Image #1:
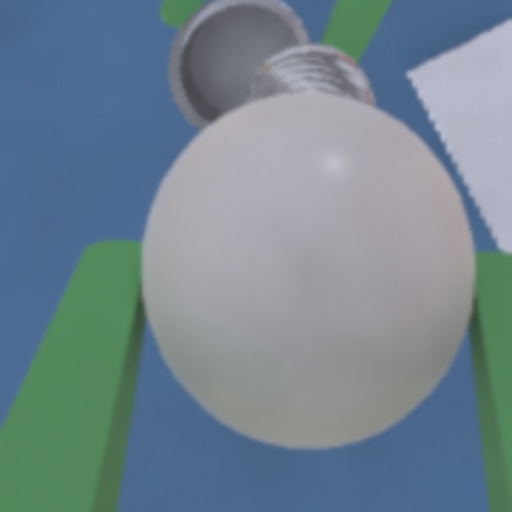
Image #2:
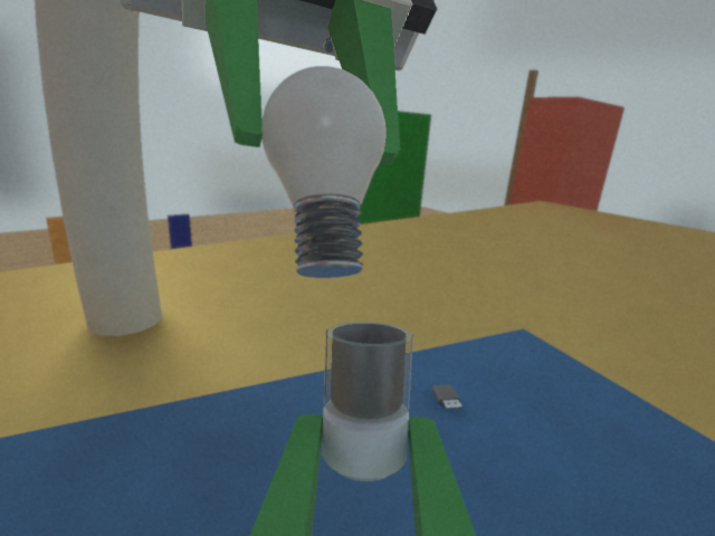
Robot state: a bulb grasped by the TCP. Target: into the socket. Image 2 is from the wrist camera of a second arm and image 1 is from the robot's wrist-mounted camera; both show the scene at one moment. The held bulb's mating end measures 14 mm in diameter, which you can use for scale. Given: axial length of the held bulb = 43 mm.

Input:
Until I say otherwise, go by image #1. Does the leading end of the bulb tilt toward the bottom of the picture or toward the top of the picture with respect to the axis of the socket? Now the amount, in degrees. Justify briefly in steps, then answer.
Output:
Leading end at (310, 100)
30 mm back along its center line: (307, 258)
If it were straight, that would be at (320, 143)
The difference has a component of 118.3 px toward the bottom of the picture
At about 12.68 px/mm, that's 118.3 / 12.68 = 9.3 mm
Its tail end leans asin(9.3 / 30) = 18° that way, so its leading end points toward the top of the picture
Answer: 18° up

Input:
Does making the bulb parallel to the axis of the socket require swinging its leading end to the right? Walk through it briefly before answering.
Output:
Leading end at (310, 100)
30 mm back along its center line: (307, 258)
If it were straight, that would be at (320, 143)
The difference has a component of 12.3 px to the left
At about 12.37 px/mm, that's 12.3 / 12.37 = 1.0 mm
Its tail end leans asin(1.0 / 30) = 2° that way, so its leading end points to the right
Answer: no

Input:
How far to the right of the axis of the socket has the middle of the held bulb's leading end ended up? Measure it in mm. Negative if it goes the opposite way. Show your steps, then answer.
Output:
Leading end at (310, 100), socket at (241, 68)
Gap along the axis ≈ 12.4 mm
Pushed straight in, it lands at (308, 88)
Its miss has a component of 66.7 px to the right
Scale that way ≈ 8.15 px/mm
Offset = 66.7 / 8.15 = 8.2 mm
Answer: 8.2

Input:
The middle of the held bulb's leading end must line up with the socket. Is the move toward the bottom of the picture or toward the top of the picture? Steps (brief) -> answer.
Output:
Leading end at (310, 100), socket at (241, 68)
Gap along the axis ≈ 12.4 mm
Pushed straight in, it lands at (308, 88)
Its miss has a component of 19.9 px toward the bottom of the picture
Scale that way ≈ 8.27 px/mm
Offset = 19.9 / 8.27 = 2.4 mm
Answer: up
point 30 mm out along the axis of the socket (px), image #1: (227, 96)
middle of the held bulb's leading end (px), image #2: (329, 272)
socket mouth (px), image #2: (369, 332)
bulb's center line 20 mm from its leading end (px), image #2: (326, 179)
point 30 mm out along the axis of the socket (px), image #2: (375, 185)
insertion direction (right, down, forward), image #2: [-0.04, 0.99, 0.11]
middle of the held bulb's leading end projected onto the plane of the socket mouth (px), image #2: (327, 332)
